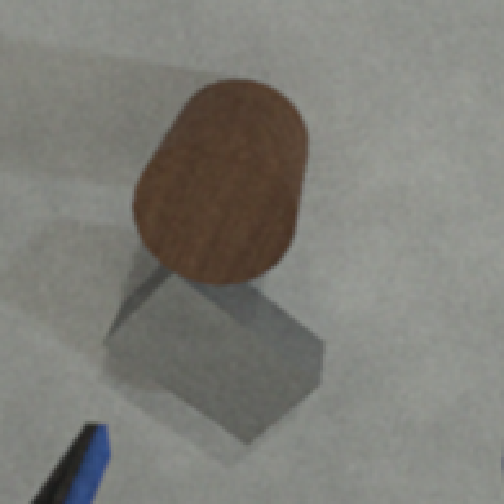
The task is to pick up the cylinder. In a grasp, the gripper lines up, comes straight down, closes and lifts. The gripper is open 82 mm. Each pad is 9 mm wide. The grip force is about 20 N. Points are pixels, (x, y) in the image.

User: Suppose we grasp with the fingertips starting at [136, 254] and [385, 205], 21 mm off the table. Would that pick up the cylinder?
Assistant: No.
